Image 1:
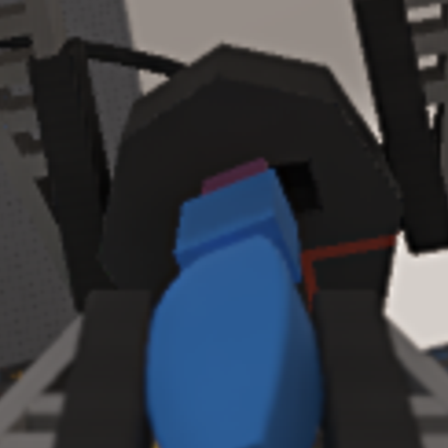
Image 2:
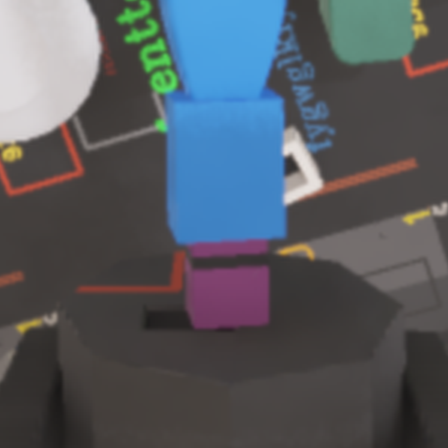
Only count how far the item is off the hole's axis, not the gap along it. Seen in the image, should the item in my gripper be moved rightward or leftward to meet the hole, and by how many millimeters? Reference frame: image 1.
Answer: Rightward, 4.3 mm

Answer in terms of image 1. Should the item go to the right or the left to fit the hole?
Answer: It should go to the right.

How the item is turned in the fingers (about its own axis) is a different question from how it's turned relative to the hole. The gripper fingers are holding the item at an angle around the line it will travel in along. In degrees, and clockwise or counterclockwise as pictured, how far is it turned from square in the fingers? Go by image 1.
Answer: 21 degrees, counterclockwise

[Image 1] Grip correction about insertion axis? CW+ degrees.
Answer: +21°

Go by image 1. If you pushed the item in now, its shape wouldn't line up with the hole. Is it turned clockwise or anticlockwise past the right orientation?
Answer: It's turned anticlockwise past it.

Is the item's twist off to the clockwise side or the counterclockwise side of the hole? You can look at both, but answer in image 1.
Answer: counterclockwise

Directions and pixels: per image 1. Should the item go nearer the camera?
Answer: No

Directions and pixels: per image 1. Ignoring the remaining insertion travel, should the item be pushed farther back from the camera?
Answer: Yes.
